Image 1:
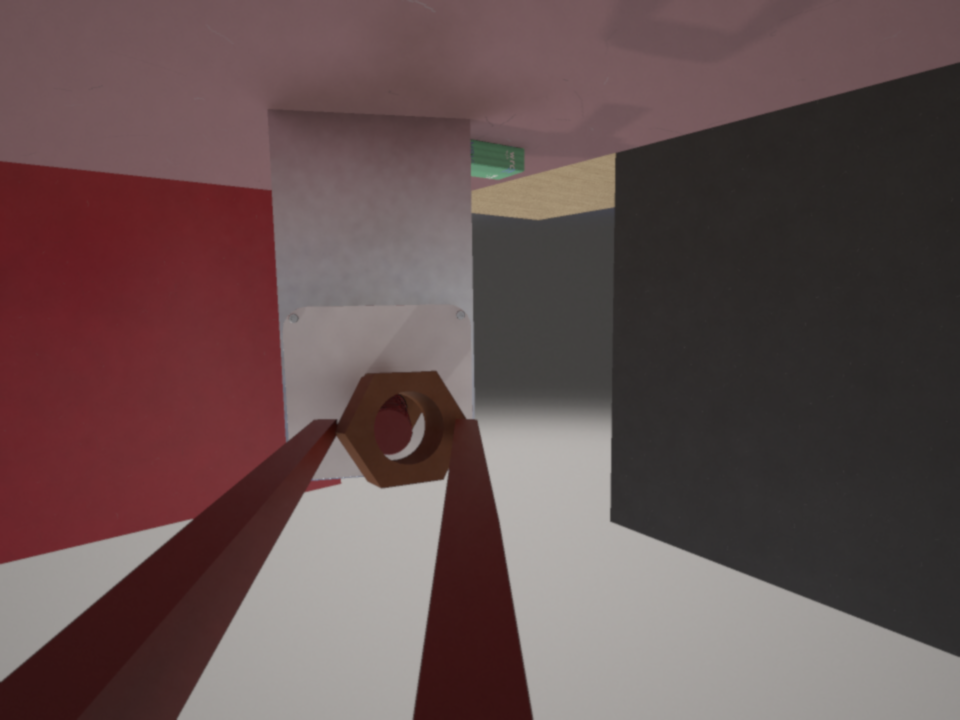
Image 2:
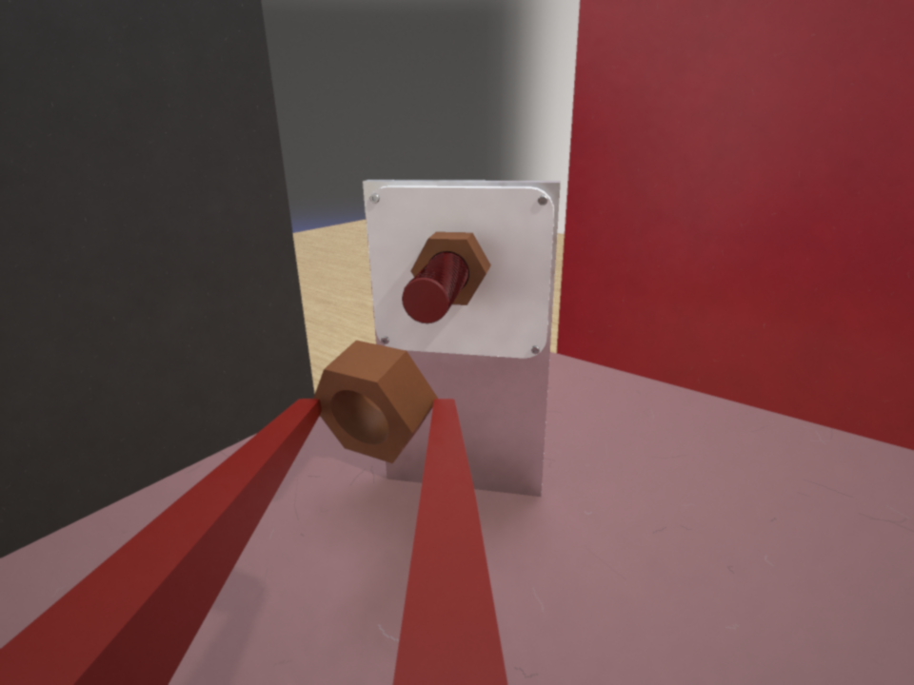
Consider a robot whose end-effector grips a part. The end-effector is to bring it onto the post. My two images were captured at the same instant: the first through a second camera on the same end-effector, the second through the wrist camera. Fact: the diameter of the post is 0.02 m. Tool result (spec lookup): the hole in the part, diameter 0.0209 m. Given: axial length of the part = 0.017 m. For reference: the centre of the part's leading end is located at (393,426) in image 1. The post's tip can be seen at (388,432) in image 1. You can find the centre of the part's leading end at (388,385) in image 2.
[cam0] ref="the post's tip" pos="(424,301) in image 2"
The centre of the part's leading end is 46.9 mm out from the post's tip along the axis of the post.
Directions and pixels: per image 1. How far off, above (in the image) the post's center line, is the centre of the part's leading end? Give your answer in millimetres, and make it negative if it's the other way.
13.4

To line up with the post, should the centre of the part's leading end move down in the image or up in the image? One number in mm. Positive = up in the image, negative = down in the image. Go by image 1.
-13.4

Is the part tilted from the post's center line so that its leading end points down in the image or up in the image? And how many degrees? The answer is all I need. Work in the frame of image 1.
Down, 10.7°

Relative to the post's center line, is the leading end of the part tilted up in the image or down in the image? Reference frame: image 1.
Down

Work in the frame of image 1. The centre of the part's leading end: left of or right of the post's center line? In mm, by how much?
Right, 0.4 mm

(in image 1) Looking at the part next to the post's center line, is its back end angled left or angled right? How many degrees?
Right, 14.3°

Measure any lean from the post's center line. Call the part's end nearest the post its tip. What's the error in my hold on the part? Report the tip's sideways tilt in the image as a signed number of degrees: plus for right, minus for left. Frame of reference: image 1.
-14.3°
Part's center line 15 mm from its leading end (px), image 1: (407,427)
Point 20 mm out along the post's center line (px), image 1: (390,445)
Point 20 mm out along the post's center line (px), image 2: (410,318)
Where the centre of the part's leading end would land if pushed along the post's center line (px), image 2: (424,332)
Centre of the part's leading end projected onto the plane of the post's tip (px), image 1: (388,399)

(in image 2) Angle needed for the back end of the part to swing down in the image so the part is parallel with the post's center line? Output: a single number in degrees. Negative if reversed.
-10.7

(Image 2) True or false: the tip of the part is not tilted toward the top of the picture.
False
